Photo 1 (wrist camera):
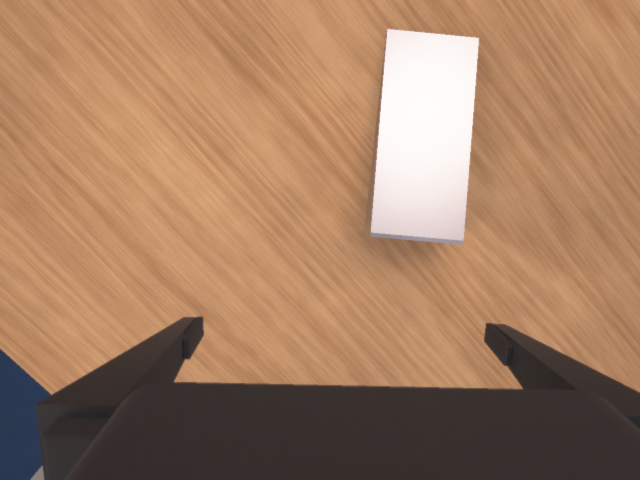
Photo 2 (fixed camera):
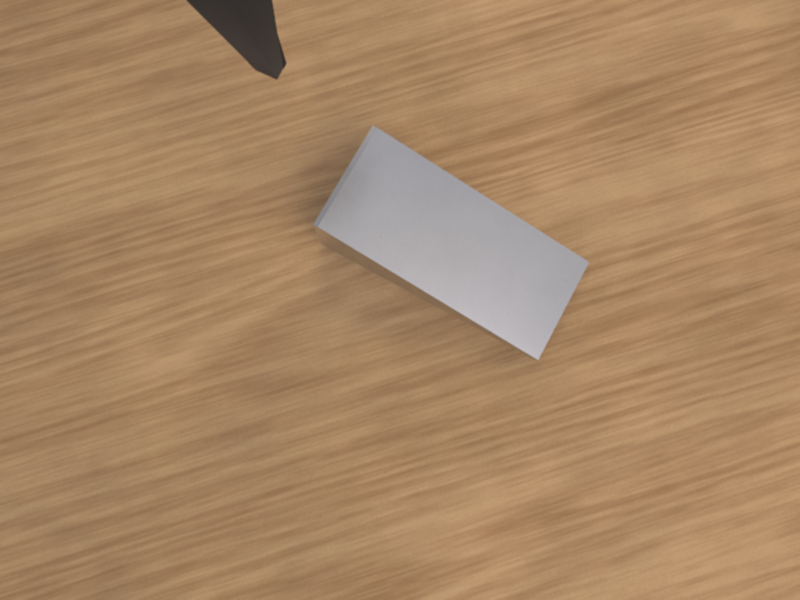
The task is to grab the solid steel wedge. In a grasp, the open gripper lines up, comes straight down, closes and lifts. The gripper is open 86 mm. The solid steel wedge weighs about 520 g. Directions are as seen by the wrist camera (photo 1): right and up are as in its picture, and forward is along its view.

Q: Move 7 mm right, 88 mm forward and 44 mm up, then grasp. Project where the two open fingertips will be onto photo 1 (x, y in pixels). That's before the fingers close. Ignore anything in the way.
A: [263, 203] and [435, 207]

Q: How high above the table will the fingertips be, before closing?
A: 14 mm

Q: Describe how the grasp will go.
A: A finger hits the solid steel wedge on the way in.
